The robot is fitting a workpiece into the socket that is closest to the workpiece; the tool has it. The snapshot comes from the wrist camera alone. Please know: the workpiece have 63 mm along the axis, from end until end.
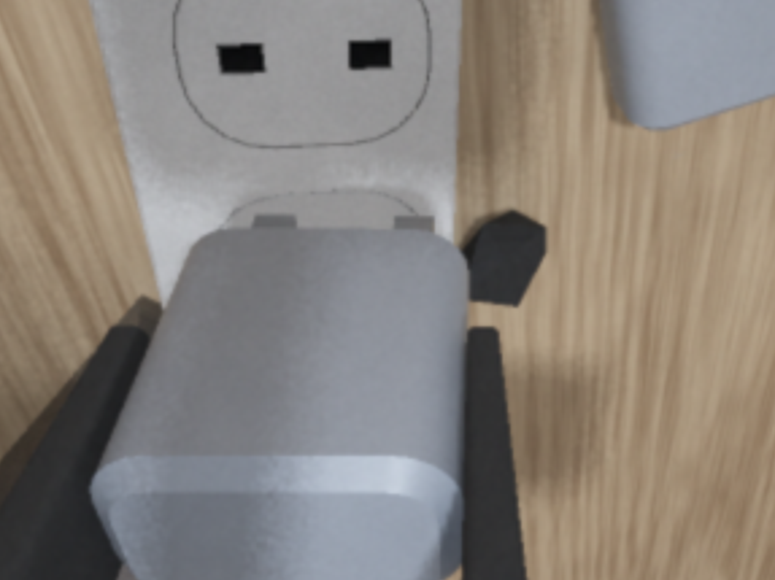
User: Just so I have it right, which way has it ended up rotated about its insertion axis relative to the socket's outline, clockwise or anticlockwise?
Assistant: Anticlockwise
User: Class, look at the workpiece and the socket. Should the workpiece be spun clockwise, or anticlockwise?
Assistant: clockwise
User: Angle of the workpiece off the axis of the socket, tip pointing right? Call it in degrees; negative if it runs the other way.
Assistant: 12
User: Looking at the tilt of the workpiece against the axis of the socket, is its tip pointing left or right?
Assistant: right
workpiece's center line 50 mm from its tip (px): (298, 460)
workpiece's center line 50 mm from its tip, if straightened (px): (384, 457)
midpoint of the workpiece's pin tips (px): (346, 224)
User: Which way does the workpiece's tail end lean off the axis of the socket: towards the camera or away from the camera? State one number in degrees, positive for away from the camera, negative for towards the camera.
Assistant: -1
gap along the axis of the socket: 30.8 mm
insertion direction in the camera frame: [-0.21, -0.66, 0.72]
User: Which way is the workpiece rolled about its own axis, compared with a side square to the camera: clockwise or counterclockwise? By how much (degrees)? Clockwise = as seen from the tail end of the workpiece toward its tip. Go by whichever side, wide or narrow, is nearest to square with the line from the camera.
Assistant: counterclockwise, 15°
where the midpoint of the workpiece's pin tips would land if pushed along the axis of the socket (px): (331, 130)
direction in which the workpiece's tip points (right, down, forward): [0.00, -0.67, 0.74]
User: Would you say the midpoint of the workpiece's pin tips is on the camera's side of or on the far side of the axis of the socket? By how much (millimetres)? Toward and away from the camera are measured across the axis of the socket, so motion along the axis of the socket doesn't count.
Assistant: far side, 14.6 mm
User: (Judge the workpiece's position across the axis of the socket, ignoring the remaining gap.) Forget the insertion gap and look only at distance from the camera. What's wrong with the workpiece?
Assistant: Too far from the camera.
